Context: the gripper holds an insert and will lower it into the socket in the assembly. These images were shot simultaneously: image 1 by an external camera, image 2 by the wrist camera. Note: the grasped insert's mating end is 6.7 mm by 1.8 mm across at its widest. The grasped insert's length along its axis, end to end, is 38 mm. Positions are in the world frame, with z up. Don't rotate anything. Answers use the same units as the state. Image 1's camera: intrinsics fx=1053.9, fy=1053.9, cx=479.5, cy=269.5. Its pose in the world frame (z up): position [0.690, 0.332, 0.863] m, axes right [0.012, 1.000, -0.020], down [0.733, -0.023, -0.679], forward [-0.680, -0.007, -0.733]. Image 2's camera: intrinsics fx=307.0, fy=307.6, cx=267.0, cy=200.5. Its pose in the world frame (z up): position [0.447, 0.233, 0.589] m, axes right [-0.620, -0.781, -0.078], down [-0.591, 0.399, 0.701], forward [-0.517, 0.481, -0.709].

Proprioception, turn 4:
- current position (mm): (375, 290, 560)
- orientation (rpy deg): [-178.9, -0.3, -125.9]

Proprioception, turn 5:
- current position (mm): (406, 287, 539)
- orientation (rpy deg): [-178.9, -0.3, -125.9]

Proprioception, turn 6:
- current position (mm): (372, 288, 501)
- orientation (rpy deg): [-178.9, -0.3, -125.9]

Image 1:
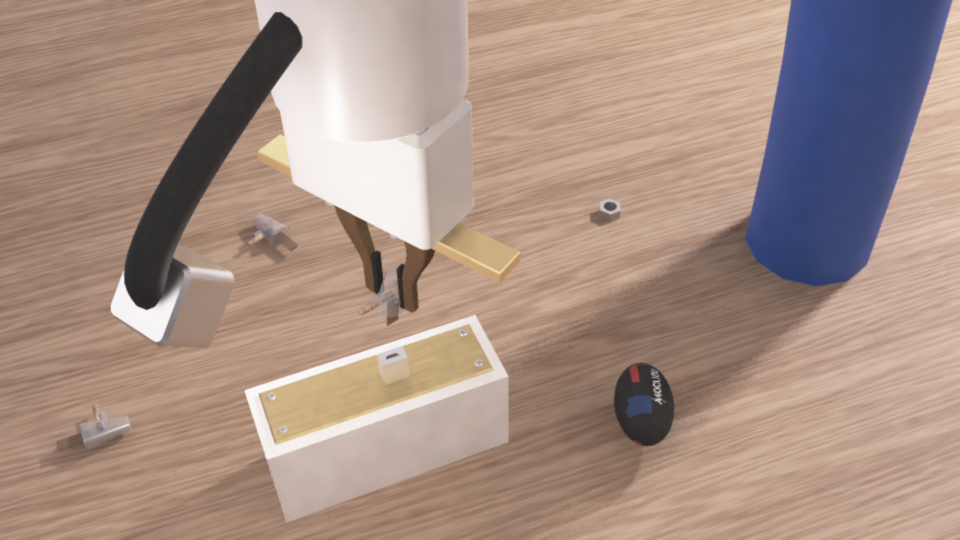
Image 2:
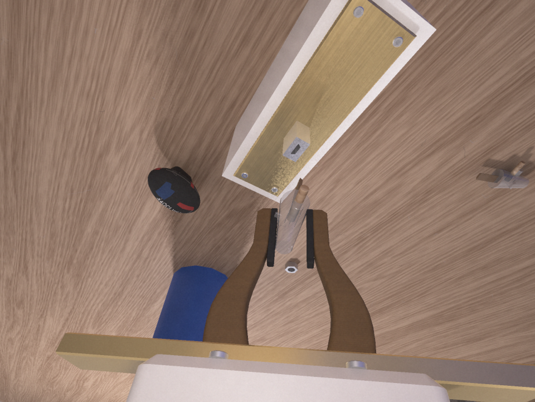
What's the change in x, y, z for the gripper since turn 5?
(-34, 1, -38)
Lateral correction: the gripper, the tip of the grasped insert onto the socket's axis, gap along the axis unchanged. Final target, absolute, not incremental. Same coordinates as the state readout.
(377, 287, 501)
